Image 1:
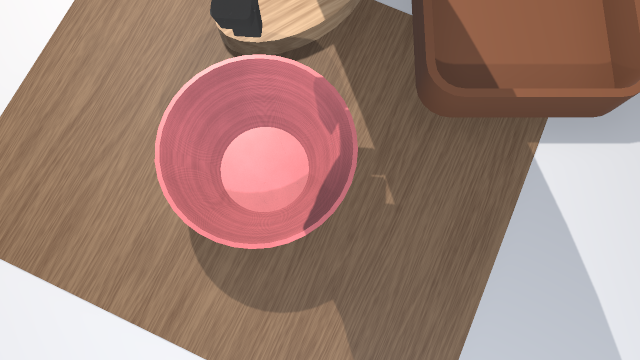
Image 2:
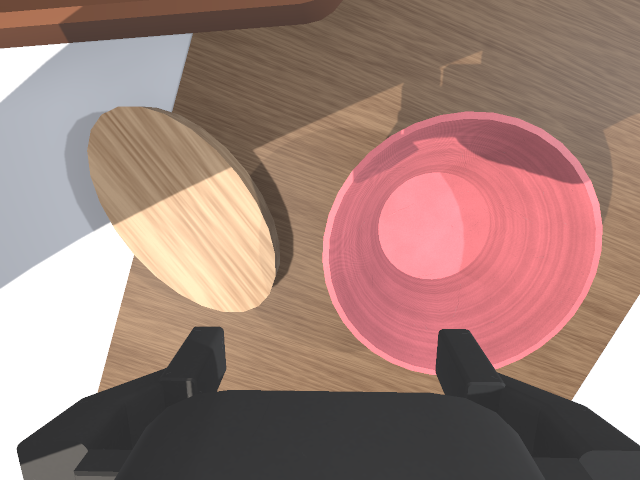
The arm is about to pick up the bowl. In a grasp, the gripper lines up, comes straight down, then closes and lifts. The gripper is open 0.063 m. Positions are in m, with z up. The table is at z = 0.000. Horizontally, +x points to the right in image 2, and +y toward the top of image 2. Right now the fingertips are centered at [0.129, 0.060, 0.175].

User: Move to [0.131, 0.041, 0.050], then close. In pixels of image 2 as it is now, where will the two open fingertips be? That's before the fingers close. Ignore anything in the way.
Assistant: [280, 269] and [386, 269]

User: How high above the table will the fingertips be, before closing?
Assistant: 0.050 m

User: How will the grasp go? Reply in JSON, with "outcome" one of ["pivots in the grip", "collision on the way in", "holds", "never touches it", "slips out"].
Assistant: {"outcome": "pivots in the grip"}

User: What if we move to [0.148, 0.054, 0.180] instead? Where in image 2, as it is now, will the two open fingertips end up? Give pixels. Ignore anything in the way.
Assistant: [286, 378] and [504, 382]

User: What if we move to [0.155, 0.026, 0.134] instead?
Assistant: [317, 370] and [469, 373]

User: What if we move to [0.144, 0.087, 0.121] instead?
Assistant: [289, 222] and [445, 223]

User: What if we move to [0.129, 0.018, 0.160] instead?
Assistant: [242, 432] and [417, 435]
